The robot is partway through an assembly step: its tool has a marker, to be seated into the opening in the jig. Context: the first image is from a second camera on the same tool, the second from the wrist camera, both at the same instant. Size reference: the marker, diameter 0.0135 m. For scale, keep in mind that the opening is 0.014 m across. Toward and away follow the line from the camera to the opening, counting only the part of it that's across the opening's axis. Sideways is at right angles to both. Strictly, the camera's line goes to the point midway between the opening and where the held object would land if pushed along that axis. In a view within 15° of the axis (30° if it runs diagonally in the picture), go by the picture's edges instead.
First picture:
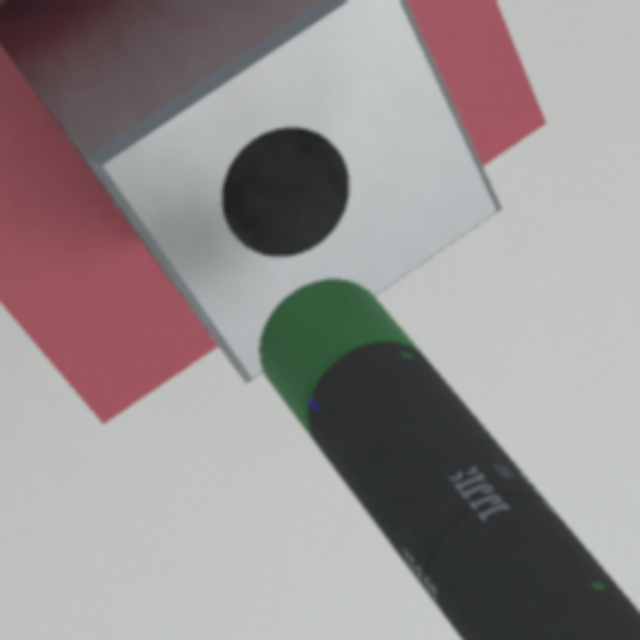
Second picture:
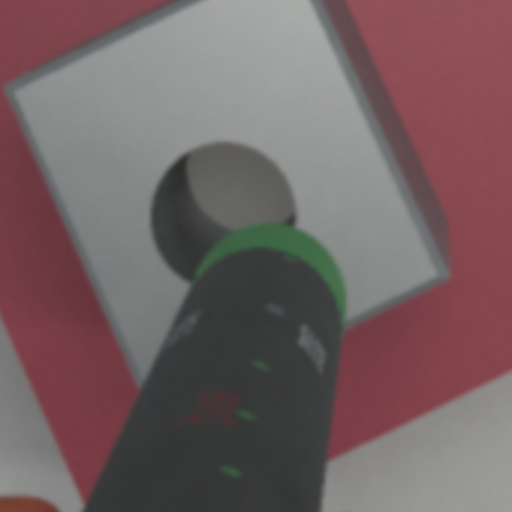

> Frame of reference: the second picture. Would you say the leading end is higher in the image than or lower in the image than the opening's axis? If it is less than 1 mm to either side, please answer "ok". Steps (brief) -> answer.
Leading end at [269, 300], opening at [223, 216]
Gap along the axis ≈ 16.9 mm
Pushed straight in, it lands at [282, 261]
Its miss has a component of 45.5 px toward the bottom of the picture
Scale that way ≈ 10.77 px/mm
Offset = 45.5 / 10.77 = 4.2 mm
Final answer: lower

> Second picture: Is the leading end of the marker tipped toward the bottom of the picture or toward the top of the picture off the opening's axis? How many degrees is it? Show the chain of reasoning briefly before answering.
Leading end at [269, 300]
50 mm back along its center line: [220, 465]
If it were straight, that would be at [211, 468]
The difference has a component of 2.8 px toward the top of the picture
At about 16.22 px/mm, that's 2.8 / 16.22 = 0.2 mm
Its back end leans asin(0.2 / 50) = 0° that way
Final answer: 0 deg

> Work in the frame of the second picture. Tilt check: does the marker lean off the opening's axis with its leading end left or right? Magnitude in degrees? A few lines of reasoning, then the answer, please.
Leading end at [269, 300]
50 mm back along its center line: [220, 465]
If it were straight, that would be at [211, 468]
The difference has a component of 9.6 px right
At about 15.63 px/mm, that's 9.6 / 15.63 = 0.6 mm
Its back end leans asin(0.6 / 50) = 1° that way, so its leading end points left
Final answer: 1 deg left
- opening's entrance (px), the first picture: [287, 193]
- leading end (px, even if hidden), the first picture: [319, 336]
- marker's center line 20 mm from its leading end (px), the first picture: [409, 449]
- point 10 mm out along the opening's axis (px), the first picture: [327, 241]
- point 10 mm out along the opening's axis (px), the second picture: [212, 235]
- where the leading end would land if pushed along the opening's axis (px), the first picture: [252, 252]
